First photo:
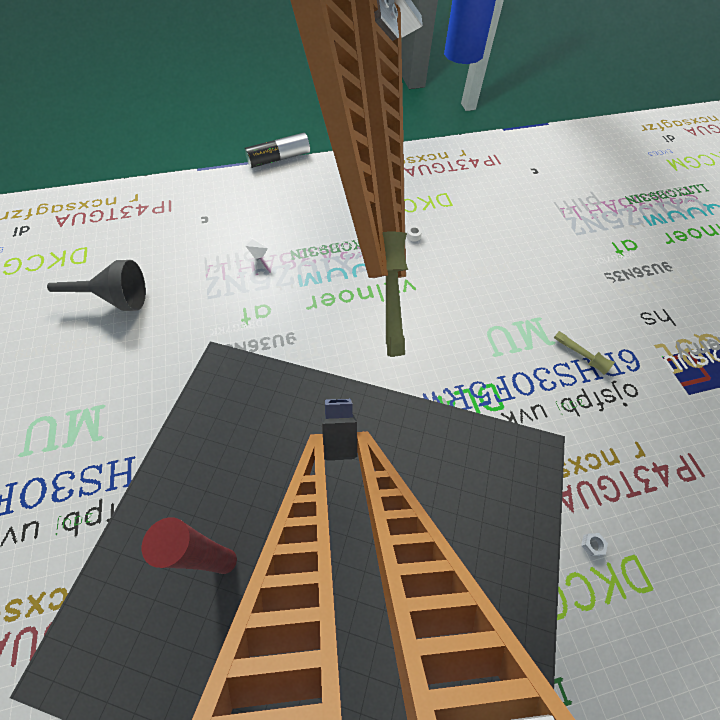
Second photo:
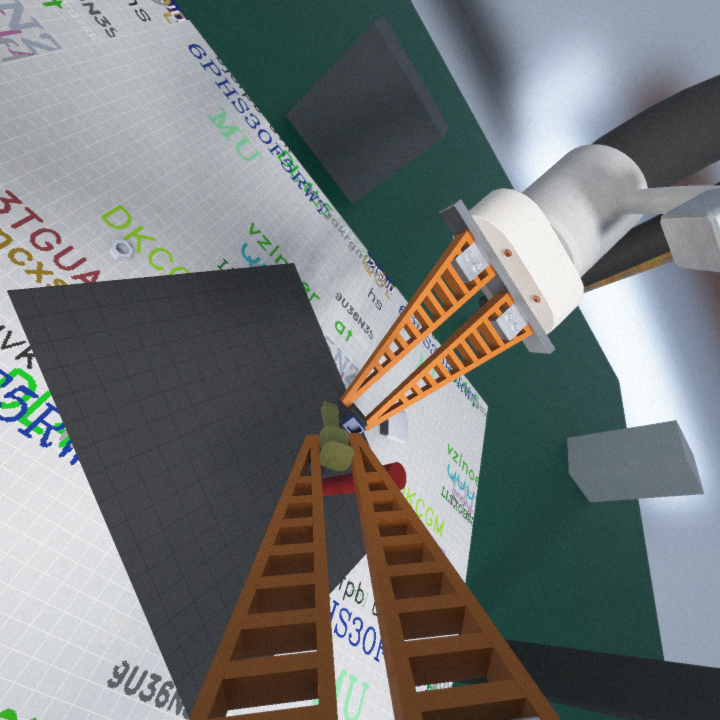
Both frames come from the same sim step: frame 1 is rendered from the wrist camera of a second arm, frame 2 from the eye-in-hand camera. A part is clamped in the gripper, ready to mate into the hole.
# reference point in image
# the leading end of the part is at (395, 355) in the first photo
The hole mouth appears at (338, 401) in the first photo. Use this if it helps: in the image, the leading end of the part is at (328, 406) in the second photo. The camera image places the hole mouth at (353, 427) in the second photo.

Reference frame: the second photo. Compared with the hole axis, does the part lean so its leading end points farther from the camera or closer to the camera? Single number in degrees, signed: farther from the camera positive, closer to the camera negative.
-1.9
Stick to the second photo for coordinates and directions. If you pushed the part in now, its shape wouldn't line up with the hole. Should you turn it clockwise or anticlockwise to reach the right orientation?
Turn it clockwise.
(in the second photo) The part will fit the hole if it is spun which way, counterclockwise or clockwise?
clockwise
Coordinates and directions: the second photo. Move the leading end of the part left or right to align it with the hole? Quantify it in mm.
11 mm right
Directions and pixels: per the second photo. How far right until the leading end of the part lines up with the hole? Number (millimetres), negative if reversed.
11
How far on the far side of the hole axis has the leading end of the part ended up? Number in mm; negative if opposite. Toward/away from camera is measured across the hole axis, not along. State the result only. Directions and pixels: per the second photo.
-22
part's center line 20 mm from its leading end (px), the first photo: (393, 307)
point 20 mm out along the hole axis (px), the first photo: (337, 353)
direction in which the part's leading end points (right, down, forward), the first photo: [0.06, 0.99, 0.13]
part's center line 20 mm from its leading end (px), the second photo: (331, 424)
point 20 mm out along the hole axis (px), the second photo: (357, 444)
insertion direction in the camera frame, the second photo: [-0.11, -0.25, 0.96]
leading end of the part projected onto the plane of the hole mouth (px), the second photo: (327, 394)
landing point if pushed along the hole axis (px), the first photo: (395, 399)
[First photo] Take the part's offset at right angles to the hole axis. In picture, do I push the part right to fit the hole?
No
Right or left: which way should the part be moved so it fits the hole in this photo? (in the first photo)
left
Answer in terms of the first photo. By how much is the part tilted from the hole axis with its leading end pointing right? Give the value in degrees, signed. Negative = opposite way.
2.1
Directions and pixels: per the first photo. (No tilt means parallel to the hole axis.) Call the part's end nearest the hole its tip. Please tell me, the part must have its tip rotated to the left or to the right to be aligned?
To the left.
